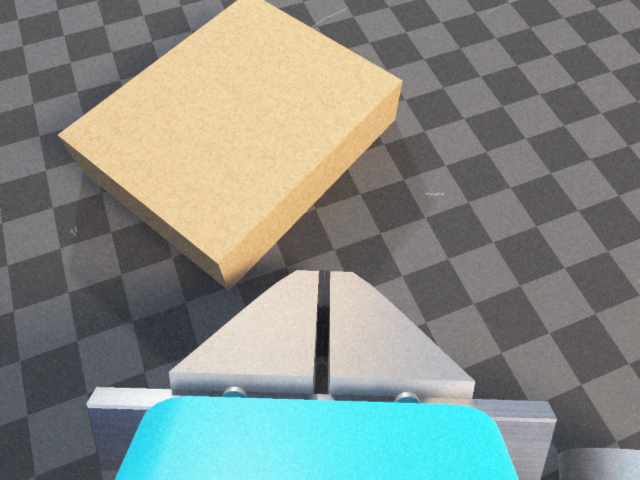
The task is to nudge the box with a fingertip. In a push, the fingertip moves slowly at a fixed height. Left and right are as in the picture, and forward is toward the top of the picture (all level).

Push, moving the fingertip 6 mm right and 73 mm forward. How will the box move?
It slides, and turns counterclockwise by about 20° (seen from above).
